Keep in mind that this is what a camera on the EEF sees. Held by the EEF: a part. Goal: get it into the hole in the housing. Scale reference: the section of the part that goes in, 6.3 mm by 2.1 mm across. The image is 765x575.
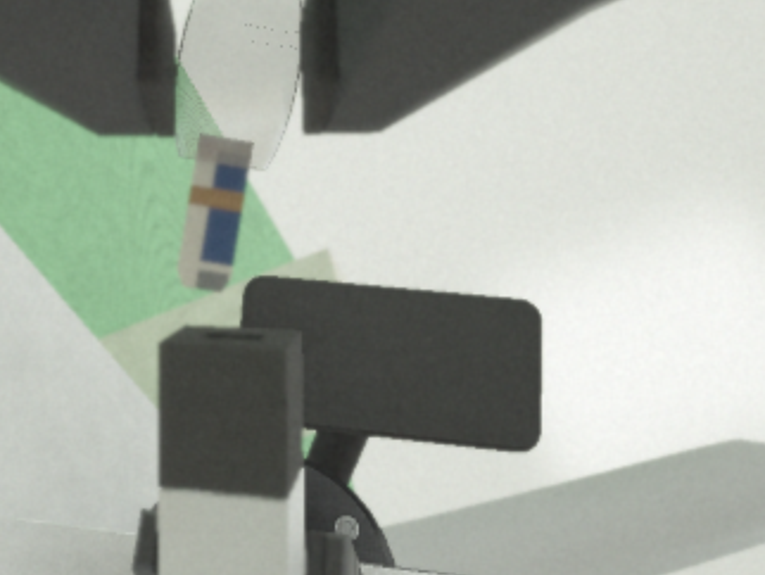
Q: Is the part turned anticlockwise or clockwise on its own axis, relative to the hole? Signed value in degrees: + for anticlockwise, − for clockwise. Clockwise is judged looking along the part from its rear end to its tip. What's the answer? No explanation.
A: 14
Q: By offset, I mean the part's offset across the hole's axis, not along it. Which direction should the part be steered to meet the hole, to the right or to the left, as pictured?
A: It should be steered to the right.
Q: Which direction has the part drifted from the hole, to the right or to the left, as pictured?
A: It has drifted to the left.
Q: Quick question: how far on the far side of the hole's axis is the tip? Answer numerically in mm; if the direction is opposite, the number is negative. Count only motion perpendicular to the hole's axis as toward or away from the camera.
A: 0.9
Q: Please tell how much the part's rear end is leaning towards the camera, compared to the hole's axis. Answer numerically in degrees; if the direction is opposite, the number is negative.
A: 2
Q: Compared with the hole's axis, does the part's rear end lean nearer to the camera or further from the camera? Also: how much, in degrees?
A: nearer, 2 deg
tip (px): (201, 288)
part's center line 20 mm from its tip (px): (229, 118)
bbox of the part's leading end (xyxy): [182, 284, 220, 293]
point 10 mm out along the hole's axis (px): (231, 248)
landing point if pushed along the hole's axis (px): (202, 334)
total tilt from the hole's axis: 10 deg
